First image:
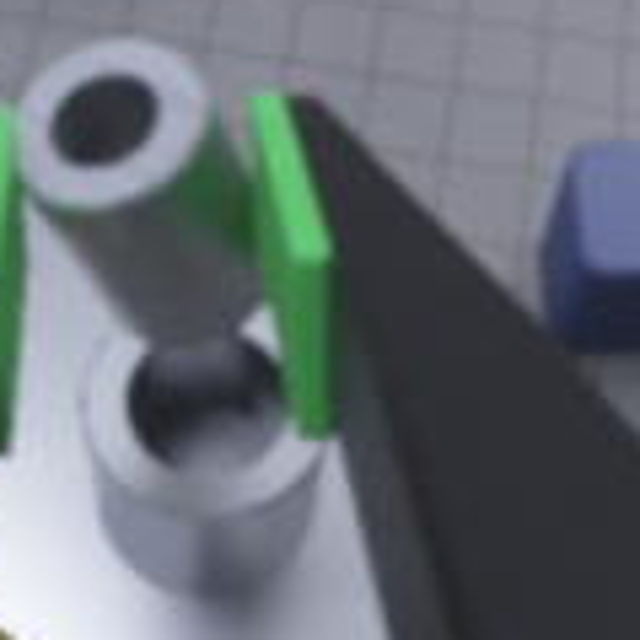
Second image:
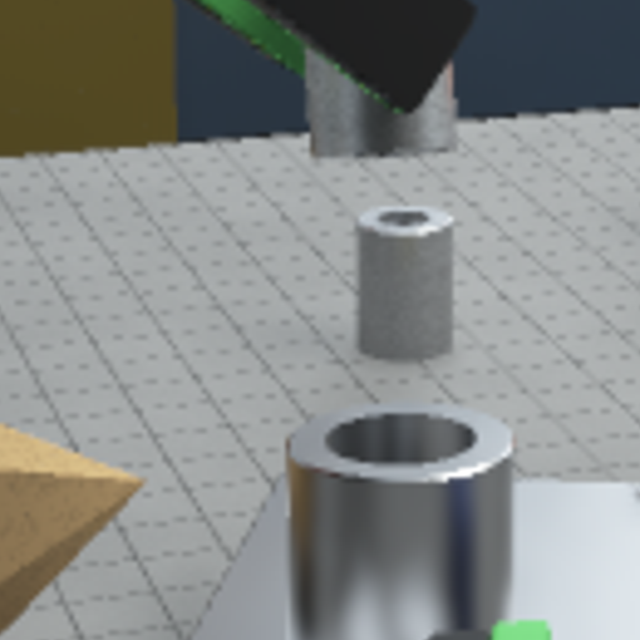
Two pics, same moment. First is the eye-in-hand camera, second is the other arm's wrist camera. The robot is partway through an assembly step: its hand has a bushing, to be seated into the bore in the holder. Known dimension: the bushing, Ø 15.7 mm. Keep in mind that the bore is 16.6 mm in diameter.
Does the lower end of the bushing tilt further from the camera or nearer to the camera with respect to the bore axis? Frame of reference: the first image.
nearer

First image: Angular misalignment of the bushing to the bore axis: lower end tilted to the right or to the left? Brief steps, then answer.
Lower end at (192, 266)
20 mm back along its center line: (112, 135)
If it were straight, that would be at (190, 146)
The difference has a component of 79.1 px to the left
At about 13.56 px/mm, that's 79.1 / 13.56 = 5.8 mm
Its back end leans asin(5.8 / 20) = 17° that way, so its lower end points to the right
So: right

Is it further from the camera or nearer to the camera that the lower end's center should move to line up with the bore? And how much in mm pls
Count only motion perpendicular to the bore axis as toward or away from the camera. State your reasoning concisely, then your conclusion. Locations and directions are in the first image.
The first image: lower end at (192, 266), bore at (207, 400)
The second image: lower end at (385, 154), bore at (400, 438)
Let g be the gap along the axis, d the offset away from the first image's camera, and s the offset to the right in the first image
s ≈ -1.4 mm
In the first image it looks 11.2 mm out along the axis: 0.37 g + 0.93 d + 0.01 s = 11.2
In the second image it looks 30.4 mm out along the axis: 0.94 g + 0.16 d - 0.31 s = 30.4
Solving: g = 32.0 mm, d = -0.7 mm
So: 0.7 mm further
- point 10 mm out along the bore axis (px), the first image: (208, 361)
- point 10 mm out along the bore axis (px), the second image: (400, 352)
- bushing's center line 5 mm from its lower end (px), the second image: (381, 108)
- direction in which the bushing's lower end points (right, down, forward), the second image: [0.08, 0.99, -0.06]
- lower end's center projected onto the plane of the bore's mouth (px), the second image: (387, 436)
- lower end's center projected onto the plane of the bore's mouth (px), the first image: (193, 408)
